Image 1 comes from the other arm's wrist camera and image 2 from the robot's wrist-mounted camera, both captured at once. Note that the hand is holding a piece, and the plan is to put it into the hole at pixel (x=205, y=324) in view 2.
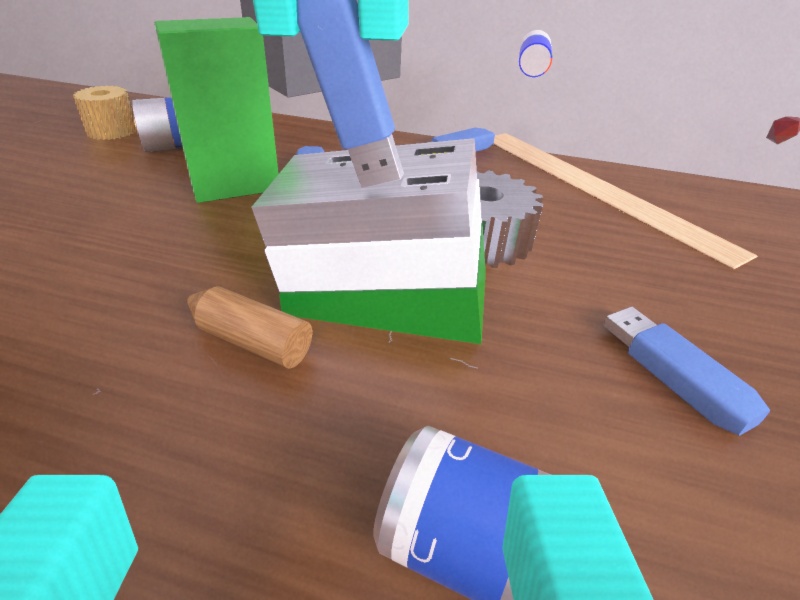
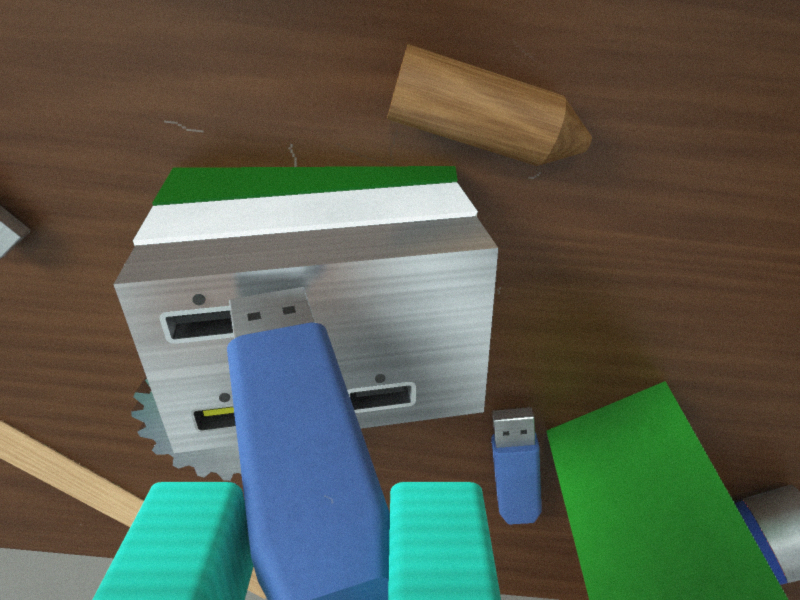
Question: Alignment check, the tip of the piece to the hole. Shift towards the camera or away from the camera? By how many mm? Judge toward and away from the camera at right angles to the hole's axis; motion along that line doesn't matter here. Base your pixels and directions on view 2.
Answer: Away, 8 mm
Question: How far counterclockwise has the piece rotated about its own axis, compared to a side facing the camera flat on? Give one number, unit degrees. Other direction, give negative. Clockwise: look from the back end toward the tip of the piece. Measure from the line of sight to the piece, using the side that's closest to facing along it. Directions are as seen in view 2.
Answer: -3
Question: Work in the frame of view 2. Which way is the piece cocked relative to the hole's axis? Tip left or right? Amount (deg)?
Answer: Left, 10°
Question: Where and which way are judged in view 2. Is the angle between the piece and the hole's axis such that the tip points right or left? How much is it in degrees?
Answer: Left, 10°
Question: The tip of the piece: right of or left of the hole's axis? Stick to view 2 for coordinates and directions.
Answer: Right
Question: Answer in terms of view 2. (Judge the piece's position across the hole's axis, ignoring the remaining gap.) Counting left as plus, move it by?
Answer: 9 mm
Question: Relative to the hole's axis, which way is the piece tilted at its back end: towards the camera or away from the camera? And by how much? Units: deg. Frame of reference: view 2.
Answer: Away, 2°
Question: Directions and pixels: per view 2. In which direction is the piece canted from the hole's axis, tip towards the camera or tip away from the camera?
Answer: Towards
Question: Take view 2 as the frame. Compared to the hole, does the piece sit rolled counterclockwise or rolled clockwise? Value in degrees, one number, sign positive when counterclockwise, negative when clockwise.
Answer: -2
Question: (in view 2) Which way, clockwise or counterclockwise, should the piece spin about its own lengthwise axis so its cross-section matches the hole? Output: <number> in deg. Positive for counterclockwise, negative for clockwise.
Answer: 2
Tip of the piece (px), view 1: (382, 181)
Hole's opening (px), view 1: (426, 180)
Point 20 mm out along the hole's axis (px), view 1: (416, 109)
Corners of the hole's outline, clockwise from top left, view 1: (406, 178), (448, 175), (446, 182), (403, 185)
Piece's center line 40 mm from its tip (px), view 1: (332, 27)
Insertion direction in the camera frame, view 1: [0.16, 0.79, 0.59]
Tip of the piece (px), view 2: (268, 303)
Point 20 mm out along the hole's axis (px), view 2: (185, 406)
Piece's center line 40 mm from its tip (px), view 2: (318, 520)
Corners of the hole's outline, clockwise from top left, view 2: (164, 316), (240, 309), (244, 331), (171, 339)
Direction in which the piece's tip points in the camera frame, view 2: [-0.32, -0.58, 0.75]
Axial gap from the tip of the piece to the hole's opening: 3 mm
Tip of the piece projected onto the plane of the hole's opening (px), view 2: (269, 294)
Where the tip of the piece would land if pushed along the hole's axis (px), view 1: (384, 190)
